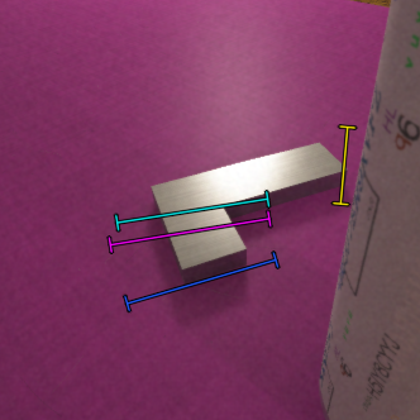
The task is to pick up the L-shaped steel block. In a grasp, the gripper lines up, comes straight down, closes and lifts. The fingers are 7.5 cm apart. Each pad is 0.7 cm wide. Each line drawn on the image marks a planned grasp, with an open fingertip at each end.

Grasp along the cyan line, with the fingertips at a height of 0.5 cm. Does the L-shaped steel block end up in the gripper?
No.
